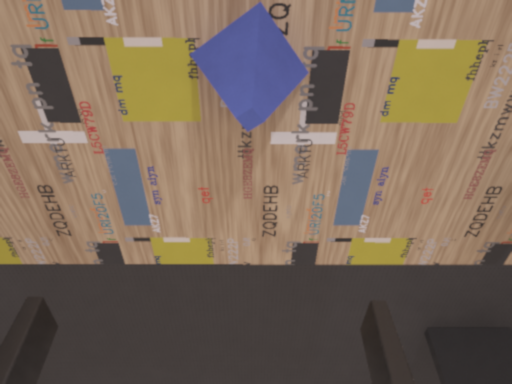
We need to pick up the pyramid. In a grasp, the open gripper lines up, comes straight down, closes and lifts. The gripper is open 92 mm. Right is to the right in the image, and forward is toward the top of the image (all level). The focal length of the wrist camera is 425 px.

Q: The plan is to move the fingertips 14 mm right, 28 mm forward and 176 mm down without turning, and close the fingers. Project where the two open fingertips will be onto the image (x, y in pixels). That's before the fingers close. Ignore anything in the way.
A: [172, 7] and [336, 12]

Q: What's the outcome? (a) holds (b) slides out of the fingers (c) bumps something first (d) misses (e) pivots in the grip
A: d

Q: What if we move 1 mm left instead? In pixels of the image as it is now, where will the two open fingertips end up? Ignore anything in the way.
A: [47, 312] and [360, 315]

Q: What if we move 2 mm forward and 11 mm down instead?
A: [61, 277] and [359, 281]

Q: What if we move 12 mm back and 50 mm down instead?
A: [105, 218] and [335, 222]
